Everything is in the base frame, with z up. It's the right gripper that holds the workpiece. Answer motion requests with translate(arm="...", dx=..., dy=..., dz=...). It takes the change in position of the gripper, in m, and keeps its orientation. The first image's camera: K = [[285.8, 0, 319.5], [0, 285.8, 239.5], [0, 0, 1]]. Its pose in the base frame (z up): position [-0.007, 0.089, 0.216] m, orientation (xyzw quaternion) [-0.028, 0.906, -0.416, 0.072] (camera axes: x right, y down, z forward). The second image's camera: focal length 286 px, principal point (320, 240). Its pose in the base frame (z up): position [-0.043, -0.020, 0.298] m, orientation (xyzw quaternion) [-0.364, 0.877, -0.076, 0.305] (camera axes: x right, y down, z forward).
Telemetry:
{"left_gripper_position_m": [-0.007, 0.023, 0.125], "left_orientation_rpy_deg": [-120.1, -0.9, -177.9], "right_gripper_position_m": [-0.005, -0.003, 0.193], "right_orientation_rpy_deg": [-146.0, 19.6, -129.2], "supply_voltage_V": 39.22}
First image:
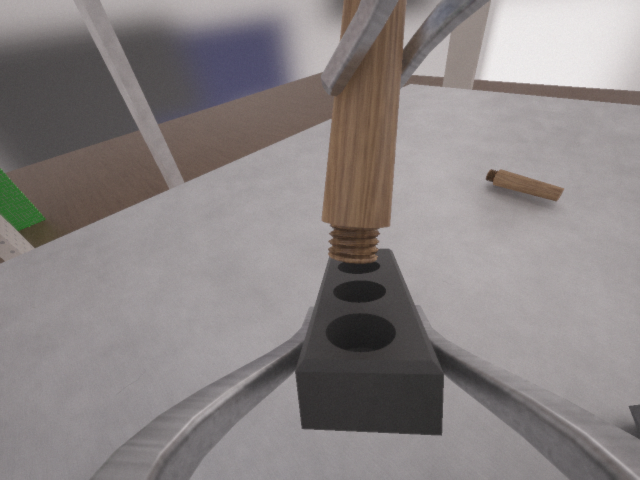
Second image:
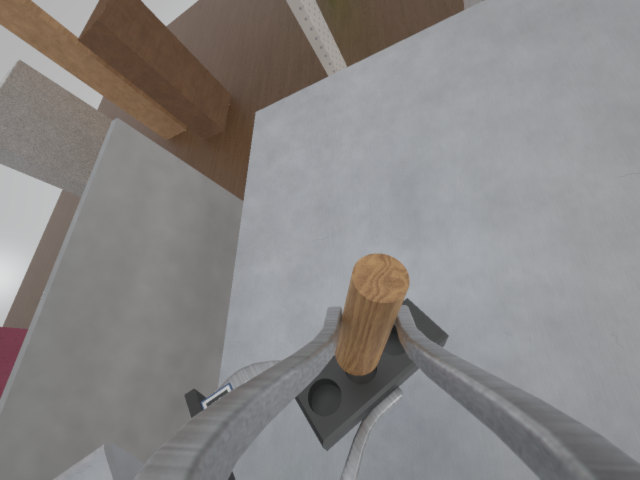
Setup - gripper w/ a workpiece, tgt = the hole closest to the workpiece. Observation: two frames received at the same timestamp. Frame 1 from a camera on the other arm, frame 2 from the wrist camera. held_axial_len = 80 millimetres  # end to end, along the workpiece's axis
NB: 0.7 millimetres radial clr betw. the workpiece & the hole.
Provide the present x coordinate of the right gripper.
-0.005

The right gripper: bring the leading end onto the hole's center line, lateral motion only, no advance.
translate(arm="right", dx=-0.002, dy=-0.001, dz=-0.001)
